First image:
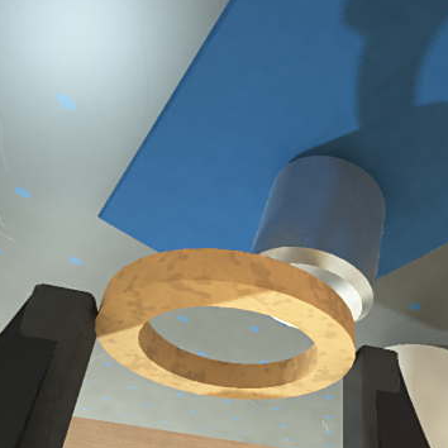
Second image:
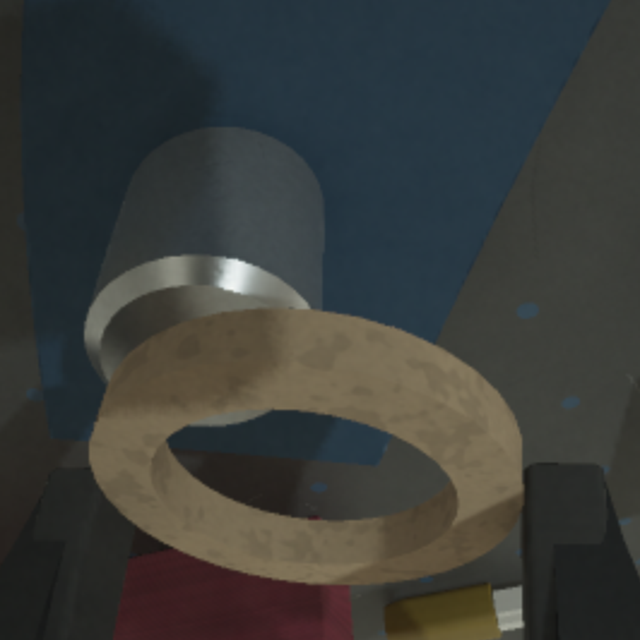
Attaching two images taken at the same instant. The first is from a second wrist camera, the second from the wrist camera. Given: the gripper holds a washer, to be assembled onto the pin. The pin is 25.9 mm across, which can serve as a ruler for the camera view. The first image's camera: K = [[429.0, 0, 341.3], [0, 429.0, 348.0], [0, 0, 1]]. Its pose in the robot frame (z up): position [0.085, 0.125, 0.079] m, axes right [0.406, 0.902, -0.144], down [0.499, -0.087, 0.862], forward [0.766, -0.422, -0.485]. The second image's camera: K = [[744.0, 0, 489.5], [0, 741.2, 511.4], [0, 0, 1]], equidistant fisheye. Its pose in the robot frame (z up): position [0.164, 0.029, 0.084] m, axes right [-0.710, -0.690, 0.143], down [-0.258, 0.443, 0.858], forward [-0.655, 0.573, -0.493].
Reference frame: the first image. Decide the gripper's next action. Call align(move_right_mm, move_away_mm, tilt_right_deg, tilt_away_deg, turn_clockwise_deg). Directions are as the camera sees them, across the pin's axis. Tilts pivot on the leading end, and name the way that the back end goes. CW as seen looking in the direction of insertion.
align(11.0, 3.6, -8, 1, 0)
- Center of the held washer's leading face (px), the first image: (236, 327)
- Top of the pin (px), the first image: (306, 301)
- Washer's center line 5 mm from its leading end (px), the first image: (232, 353)
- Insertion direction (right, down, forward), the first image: [0.14, -0.86, 0.49]
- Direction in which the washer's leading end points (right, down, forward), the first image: [0.00, -0.88, 0.47]
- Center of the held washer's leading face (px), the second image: (309, 451)
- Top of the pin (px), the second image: (200, 362)
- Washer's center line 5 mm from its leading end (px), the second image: (302, 497)
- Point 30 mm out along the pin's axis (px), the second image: (178, 635)
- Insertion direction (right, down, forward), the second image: [-0.14, -0.86, 0.49]
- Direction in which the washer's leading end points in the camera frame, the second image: [0.00, -0.88, 0.47]
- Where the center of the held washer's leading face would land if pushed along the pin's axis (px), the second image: (309, 362)
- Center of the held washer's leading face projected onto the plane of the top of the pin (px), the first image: (252, 274)
